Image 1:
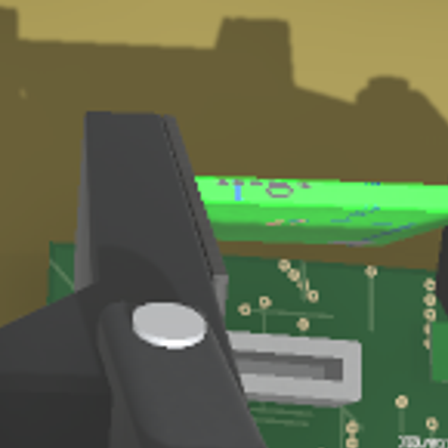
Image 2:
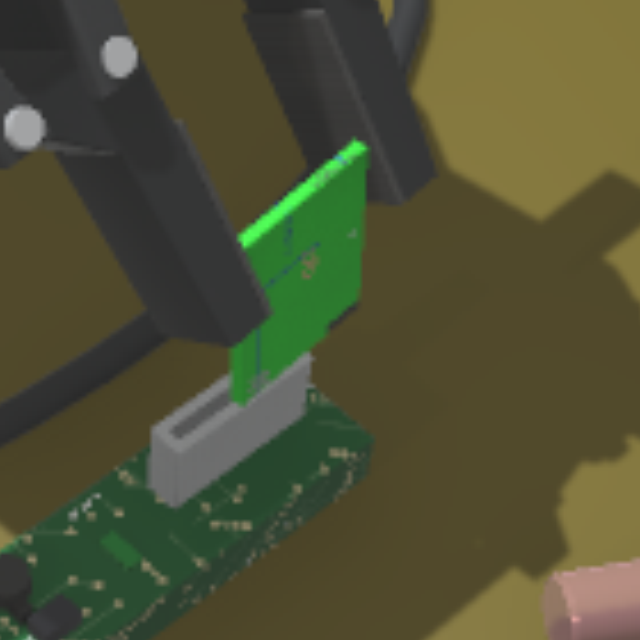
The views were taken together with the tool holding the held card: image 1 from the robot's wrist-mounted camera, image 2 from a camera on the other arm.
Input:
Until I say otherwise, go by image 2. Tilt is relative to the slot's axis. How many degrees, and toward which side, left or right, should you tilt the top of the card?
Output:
5 degrees, right

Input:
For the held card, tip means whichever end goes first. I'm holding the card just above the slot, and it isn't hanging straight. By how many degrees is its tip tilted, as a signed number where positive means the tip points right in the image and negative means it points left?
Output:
5°

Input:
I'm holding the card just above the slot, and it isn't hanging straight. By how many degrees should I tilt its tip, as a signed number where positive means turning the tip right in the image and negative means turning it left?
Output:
-5°

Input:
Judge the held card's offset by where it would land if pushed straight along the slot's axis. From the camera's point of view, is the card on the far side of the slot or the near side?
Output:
The near side

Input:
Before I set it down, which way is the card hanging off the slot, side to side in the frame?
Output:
Right

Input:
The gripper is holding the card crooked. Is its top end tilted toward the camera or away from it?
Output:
toward

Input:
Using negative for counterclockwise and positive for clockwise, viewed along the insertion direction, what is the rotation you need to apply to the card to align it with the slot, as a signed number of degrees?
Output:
+3°

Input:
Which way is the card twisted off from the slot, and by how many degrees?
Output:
Counterclockwise, 3°
